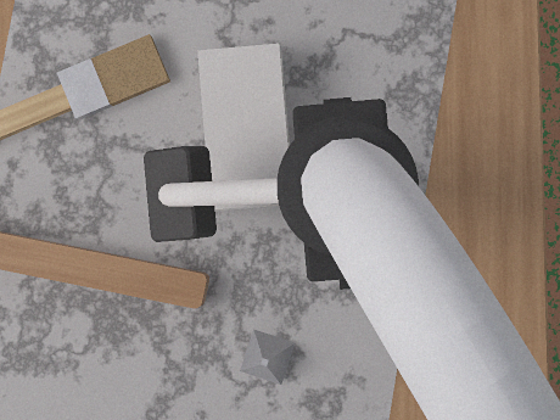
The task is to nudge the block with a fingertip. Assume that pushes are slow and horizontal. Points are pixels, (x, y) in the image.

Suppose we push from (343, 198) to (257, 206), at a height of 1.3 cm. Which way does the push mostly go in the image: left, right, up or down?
left

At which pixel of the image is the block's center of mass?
(247, 128)

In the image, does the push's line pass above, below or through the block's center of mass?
Below it

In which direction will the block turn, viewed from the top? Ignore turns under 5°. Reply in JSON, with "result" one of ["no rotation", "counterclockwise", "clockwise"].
{"result": "clockwise"}
